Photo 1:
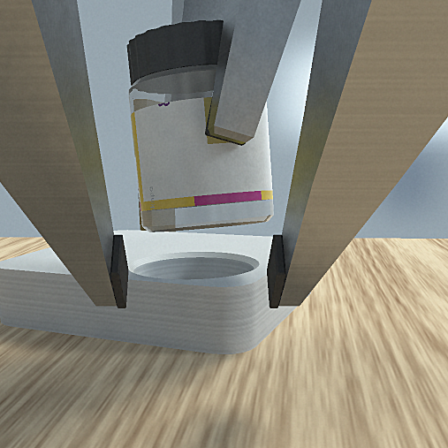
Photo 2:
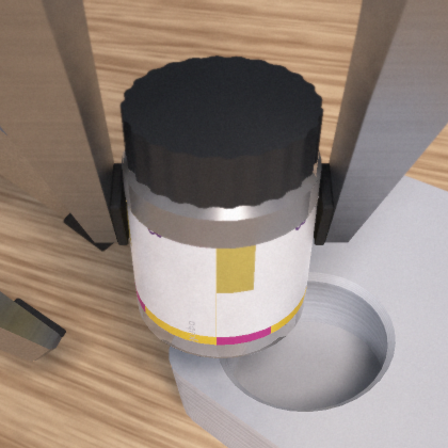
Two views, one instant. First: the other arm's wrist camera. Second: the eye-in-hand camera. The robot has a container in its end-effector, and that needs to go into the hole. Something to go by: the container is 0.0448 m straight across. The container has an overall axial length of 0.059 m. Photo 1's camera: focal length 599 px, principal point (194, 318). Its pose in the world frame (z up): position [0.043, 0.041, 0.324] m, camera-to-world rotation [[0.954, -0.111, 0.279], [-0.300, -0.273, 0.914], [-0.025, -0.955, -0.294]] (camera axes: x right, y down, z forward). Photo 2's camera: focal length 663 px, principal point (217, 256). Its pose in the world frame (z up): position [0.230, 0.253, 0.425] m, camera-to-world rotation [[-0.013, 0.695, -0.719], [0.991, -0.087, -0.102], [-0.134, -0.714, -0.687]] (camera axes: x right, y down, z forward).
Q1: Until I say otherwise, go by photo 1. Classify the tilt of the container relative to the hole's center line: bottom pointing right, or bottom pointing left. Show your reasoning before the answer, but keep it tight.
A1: Bottom at (208, 226)
50 mm back along its center line: (195, 72)
If it were straight, that would be at (205, 68)
The difference has a component of 10.2 px left
At about 3.11 px/mm, that's 10.2 / 3.11 = 3.3 mm
Its upper end leans asin(3.3 / 50) = 4° that way, so its bottom points right
So: right
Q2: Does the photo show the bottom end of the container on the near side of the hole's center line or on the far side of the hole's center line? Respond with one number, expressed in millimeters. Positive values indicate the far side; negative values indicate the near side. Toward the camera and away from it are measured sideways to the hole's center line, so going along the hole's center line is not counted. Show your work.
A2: Photo 1: bottom at (208, 226), hole at (193, 264)
Photo 2: bottom at (220, 297), hole at (304, 335)
Let g be the gap along the axis, d the offset away from photo 1's camera, and s the offset to the right in photo 1
s ≈ 5.7 mm
In photo 1 it looks 12.7 mm out along the axis: 0.98 g + 0.21 d = 12.7
In photo 2 it looks -21.6 mm across the axis (right is positive): 0.96 d - 0.28 s = -21.6
Solving: g = 17.4 mm, d = -20.8 mm
So: -20.8
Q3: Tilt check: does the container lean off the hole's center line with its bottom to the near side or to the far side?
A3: near side
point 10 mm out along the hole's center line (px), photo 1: (192, 238)
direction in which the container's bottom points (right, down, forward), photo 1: [0.09, 0.98, 0.18]
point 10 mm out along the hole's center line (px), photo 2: (302, 312)
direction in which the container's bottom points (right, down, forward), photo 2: [0.00, 0.74, 0.68]
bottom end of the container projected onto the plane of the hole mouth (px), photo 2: (228, 338)
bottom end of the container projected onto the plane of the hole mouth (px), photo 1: (209, 276)
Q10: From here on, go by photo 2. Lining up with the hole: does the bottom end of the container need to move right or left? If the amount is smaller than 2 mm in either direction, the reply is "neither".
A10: right
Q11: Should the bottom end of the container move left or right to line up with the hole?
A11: right
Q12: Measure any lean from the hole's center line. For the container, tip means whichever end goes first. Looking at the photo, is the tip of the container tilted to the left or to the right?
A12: To the left.
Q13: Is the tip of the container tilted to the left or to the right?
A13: The tip is tilted to the left.
